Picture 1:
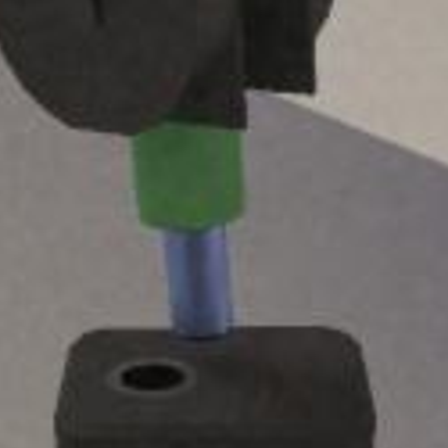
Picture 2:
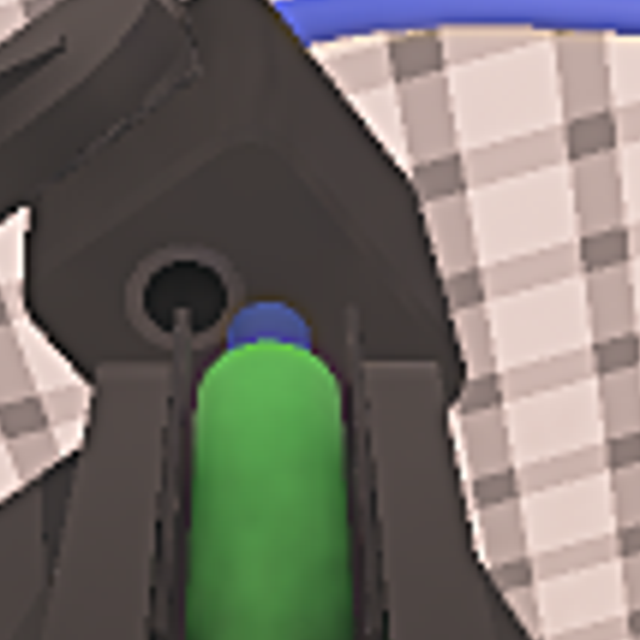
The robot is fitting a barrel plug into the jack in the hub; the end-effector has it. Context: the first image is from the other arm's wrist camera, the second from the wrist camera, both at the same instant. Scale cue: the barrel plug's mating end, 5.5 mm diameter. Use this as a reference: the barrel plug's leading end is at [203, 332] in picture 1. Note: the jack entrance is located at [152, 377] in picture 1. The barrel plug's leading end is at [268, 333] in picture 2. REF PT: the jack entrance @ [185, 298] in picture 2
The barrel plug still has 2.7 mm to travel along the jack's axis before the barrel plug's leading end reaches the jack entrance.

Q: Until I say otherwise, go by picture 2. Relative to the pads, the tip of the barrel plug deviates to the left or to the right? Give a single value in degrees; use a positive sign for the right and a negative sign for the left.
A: 0

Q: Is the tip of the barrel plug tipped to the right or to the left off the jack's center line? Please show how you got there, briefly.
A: Tip at [268, 333]
30 mm back along its center line: [269, 556]
If it were straight, that would be at [301, 579]
The difference has a component of 29.6 px to the left
At about 17.76 px/mm, that's 29.6 / 17.76 = 1.7 mm
Its rear end leans asin(1.7 / 30) = 3° that way, so its tip points to the right
Answer: right

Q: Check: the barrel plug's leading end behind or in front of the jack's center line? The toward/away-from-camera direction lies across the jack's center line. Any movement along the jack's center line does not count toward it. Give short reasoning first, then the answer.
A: Picture 2: tip at [268, 333], jack at [185, 298]
Picture 1: tip at [203, 332], jack at [152, 377]
Let g be the gap along the axis, d the offset away from picture 2's camera, and s the offset to the right in picture 2
s ≈ 5.3 mm
In picture 2 it looks 2.8 mm out along the axis: 0.45 g + 0.89 d - 0.03 s = 2.8
In picture 1 it looks 3.9 mm out along the axis: 0.91 g - 0.23 d + 0.34 s = 3.9
Solving: g = 2.8 mm, d = 1.9 mm
Answer: behind

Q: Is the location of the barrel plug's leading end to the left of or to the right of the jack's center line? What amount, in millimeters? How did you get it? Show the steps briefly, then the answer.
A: Tip at [268, 333], jack at [185, 298]
Gap along the axis ≈ 2.7 mm
Pushed straight in, it lands at [265, 315]
Its miss has a component of 78.3 px to the right
Scale that way ≈ 14.7 px/mm
Offset = 78.3 / 14.7 = 5.3 mm
Answer: right, 5.3 mm

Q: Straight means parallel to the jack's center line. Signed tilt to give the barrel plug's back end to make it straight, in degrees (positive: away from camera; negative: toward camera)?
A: +3°

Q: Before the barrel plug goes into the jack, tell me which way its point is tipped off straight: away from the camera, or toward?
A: Away

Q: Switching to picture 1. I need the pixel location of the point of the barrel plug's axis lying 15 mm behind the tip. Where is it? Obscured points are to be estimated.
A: [187, 165]

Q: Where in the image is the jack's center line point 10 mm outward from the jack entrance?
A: [149, 268]

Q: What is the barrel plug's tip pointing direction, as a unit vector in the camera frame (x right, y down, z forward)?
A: [0.08, 0.85, 0.52]

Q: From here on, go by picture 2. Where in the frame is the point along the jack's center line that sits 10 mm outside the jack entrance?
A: [190, 368]

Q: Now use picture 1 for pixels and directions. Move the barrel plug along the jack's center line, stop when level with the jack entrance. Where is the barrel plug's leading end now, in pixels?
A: [203, 361]

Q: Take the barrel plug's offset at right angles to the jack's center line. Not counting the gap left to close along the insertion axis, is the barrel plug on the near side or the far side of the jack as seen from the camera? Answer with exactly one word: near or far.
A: far

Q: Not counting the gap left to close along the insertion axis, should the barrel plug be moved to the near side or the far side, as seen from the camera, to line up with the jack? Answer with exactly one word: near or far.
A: near
